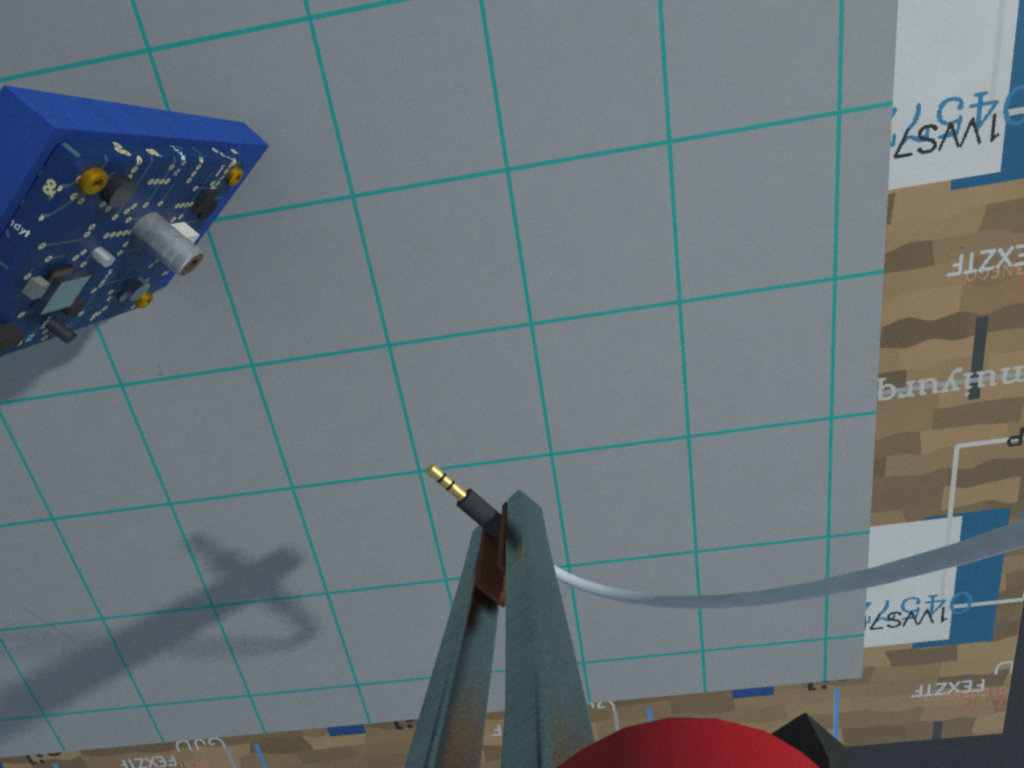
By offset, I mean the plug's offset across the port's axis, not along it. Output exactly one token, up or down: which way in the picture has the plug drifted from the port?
down

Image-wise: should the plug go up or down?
Up

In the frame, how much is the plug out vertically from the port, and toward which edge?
1.5 mm, toward the bottom edge

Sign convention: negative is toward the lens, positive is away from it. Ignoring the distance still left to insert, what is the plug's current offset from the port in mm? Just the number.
-3.6

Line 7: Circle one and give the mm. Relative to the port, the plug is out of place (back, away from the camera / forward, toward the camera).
Forward, toward the camera, 3.6 mm

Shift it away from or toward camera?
Away
